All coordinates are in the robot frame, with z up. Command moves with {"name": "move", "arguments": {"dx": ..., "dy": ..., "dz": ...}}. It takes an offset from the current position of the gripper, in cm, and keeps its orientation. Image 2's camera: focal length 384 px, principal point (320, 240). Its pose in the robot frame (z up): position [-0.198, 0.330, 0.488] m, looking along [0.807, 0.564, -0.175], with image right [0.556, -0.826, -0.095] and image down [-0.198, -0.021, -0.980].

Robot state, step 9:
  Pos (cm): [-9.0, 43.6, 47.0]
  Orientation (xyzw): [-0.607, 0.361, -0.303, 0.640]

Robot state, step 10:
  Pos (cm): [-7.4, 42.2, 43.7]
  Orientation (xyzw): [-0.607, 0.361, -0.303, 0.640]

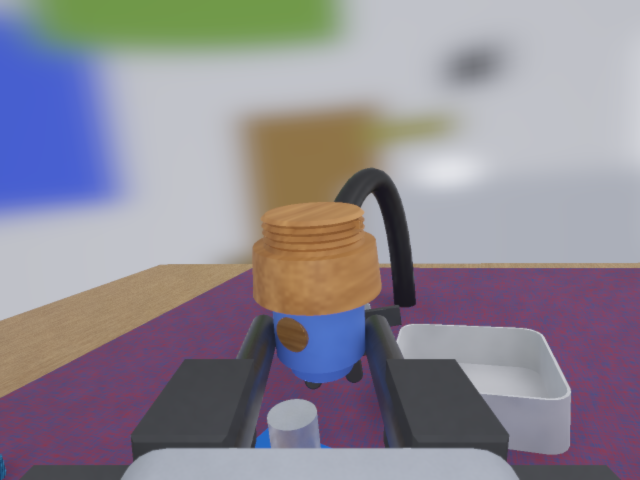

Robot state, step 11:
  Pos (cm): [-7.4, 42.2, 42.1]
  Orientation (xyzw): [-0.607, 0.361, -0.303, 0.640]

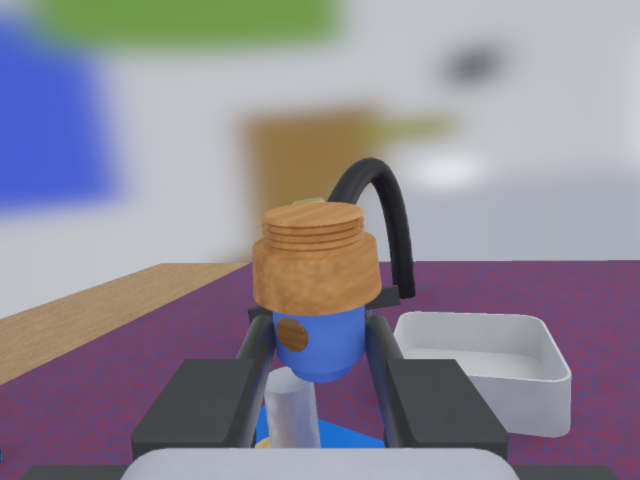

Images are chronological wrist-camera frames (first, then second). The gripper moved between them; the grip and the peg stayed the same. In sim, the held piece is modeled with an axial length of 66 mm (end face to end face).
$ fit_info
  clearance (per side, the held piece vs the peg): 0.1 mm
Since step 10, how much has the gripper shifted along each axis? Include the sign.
[0.0, 0.0, -1.6]
